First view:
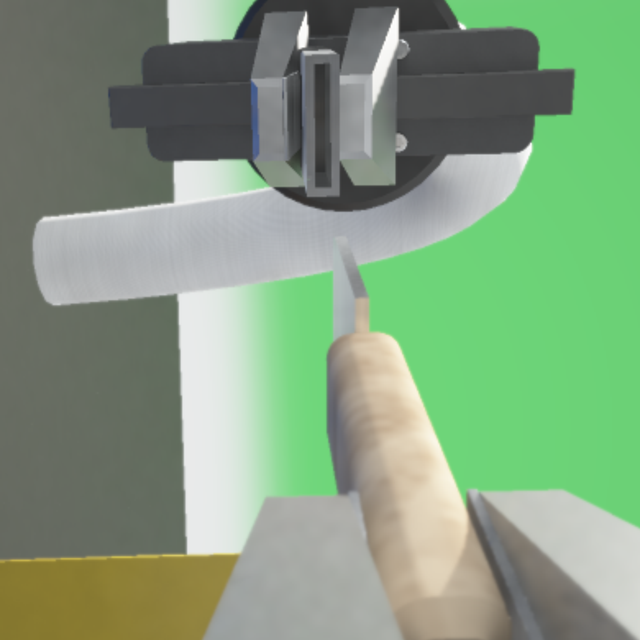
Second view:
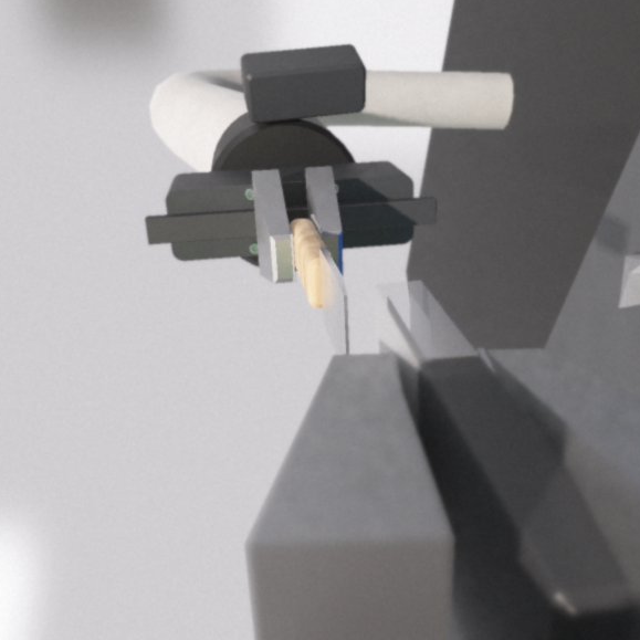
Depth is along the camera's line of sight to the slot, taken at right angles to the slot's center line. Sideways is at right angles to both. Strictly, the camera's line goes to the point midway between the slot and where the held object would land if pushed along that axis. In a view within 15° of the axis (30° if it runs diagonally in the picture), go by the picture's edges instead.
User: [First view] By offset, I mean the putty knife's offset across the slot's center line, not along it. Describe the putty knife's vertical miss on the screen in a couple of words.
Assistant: Too far down
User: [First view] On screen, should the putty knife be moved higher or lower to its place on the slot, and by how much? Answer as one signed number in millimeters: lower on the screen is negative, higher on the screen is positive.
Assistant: +20 mm
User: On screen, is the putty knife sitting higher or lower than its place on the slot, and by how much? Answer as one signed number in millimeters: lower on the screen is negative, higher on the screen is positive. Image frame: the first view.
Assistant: -20 mm
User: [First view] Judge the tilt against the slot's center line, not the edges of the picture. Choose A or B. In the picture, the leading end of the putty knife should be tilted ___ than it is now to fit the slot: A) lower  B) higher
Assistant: A
